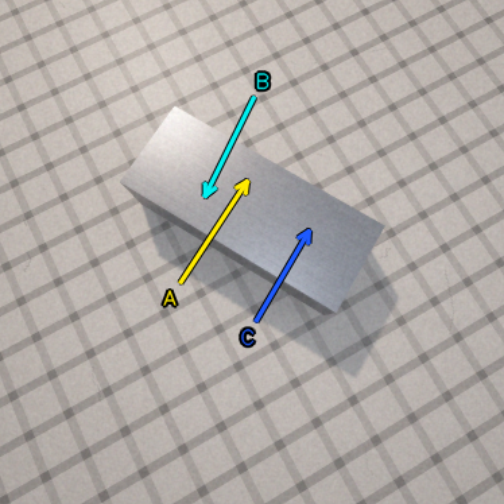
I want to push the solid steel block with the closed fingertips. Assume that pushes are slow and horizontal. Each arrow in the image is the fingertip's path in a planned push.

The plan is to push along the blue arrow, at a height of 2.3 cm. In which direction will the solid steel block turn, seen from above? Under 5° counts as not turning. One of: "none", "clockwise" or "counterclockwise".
counterclockwise
